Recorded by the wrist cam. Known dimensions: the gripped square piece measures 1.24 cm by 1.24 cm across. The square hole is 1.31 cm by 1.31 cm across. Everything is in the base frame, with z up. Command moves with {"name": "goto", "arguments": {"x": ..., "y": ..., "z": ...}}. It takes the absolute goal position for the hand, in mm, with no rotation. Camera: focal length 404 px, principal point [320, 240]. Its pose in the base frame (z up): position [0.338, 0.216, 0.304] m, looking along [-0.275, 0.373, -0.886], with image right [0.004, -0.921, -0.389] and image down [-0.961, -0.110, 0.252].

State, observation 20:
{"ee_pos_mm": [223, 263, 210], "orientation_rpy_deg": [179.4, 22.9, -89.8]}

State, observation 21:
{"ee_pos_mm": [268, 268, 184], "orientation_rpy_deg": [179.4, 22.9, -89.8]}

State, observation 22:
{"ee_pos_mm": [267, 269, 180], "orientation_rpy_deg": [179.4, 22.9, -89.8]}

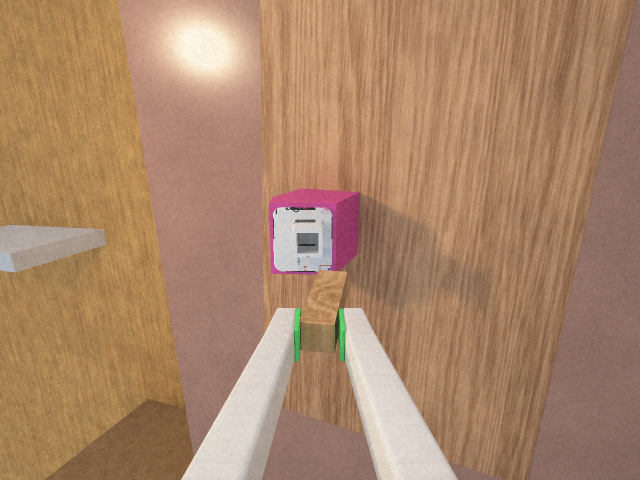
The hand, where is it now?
[267, 269, 180]
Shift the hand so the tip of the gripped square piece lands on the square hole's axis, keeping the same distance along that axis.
{"name": "goto", "arguments": {"x": 265, "y": 282, "z": 185}}
